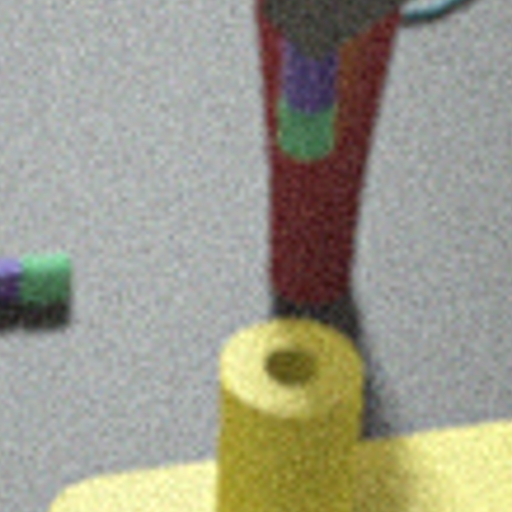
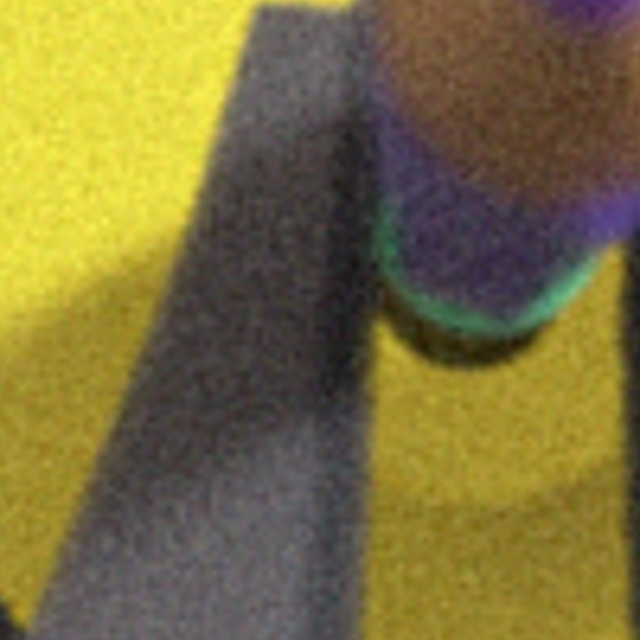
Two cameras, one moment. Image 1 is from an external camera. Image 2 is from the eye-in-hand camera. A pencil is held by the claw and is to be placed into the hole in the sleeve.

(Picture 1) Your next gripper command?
It's lined up and straight, so slide it straight in.
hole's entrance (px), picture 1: [291, 366]
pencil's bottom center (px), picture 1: [305, 146]
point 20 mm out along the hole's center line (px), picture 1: [298, 270]
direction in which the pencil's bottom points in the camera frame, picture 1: [0.00, 0.78, 0.62]
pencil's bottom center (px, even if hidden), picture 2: [487, 224]
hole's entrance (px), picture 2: [468, 274]
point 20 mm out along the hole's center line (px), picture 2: [475, 256]
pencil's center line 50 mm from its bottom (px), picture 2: [527, 124]
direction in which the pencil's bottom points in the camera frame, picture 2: [0.05, 0.00, 1.00]
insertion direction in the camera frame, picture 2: [0.05, 0.00, 1.00]
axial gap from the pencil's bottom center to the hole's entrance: 44.6 mm
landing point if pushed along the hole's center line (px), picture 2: [469, 270]
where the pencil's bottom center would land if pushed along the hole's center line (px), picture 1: [291, 366]
